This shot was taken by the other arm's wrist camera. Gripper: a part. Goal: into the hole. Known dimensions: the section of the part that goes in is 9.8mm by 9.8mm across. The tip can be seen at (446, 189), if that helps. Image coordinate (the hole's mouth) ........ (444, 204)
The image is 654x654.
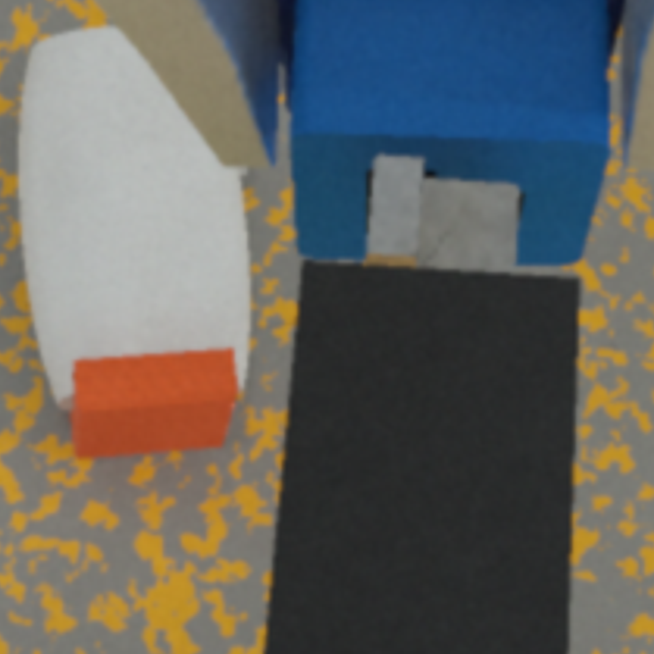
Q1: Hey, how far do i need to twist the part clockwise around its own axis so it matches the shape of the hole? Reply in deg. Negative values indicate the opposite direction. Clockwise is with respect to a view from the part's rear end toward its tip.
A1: 1
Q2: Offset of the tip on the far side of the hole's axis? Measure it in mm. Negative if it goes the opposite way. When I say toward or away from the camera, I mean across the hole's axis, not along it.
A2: -9.1
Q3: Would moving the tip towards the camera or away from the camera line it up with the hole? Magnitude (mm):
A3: away, 9.1 mm
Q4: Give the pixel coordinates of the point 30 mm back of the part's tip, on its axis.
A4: (418, 622)
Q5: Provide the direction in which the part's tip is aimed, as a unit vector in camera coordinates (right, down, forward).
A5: [0.05, -0.91, 0.42]
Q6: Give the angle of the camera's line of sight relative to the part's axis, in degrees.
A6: 64°
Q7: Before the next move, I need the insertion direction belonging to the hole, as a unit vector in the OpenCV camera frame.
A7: [0.01, -0.91, 0.41]
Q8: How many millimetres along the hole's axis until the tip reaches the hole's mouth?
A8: 3.0 mm
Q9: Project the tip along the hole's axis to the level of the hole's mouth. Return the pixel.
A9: (447, 150)
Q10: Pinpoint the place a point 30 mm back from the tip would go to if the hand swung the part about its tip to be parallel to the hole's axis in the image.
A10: (440, 624)
